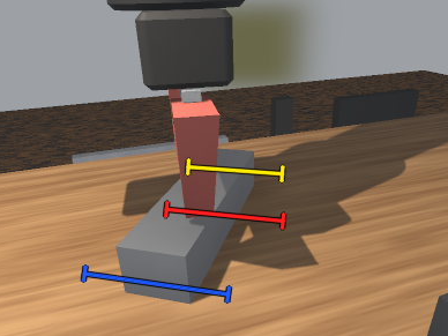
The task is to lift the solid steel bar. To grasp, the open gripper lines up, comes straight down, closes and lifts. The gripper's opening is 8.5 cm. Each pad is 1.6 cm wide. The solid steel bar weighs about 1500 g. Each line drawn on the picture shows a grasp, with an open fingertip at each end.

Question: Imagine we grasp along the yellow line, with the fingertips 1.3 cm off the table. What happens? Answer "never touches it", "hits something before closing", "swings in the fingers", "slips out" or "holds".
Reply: swings in the fingers
